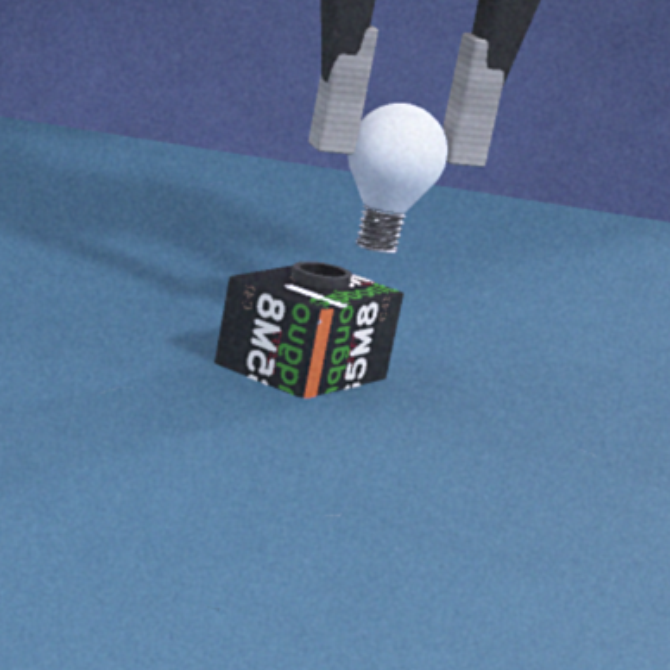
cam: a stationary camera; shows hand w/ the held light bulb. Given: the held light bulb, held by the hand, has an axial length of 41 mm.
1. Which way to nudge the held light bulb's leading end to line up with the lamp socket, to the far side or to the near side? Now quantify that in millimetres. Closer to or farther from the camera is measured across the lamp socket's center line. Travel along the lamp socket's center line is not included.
24.1 mm to the near side

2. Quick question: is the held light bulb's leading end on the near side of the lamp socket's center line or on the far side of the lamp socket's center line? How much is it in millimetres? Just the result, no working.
24.1 mm to the far side

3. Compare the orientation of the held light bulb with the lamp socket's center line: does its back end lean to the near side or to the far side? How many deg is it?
3 deg to the far side

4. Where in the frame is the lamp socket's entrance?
x=322, y=269

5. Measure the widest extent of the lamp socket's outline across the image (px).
47

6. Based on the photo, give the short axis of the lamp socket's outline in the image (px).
11

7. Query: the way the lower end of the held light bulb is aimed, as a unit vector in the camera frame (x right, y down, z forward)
[-0.14, 0.94, 0.33]

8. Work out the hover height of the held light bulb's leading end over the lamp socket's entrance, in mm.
2.5

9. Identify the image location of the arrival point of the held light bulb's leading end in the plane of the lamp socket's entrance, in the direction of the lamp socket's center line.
x=373, y=256

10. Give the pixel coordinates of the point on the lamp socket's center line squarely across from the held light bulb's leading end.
x=324, y=261
